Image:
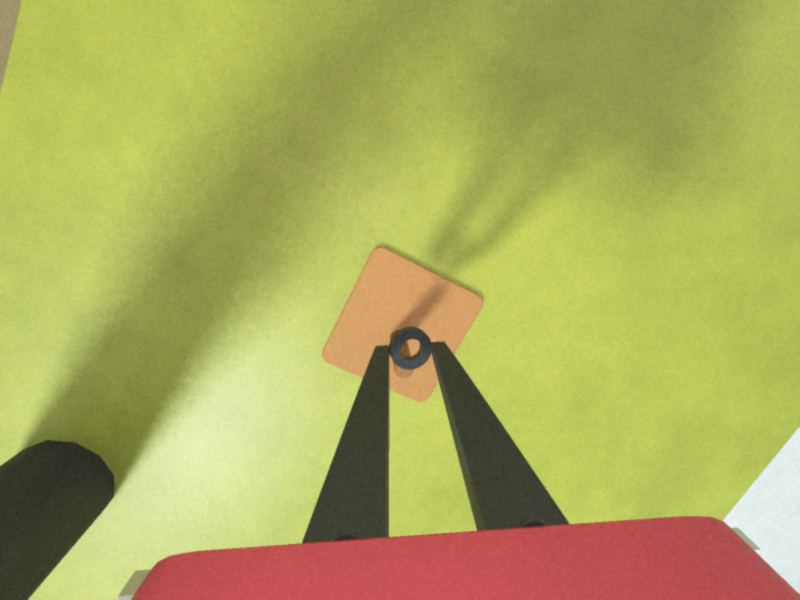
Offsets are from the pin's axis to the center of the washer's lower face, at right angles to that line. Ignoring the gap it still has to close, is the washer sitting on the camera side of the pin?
Yes
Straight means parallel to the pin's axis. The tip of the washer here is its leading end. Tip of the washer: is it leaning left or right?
Left.
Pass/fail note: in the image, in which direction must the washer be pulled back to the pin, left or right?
Left
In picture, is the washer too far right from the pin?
Yes
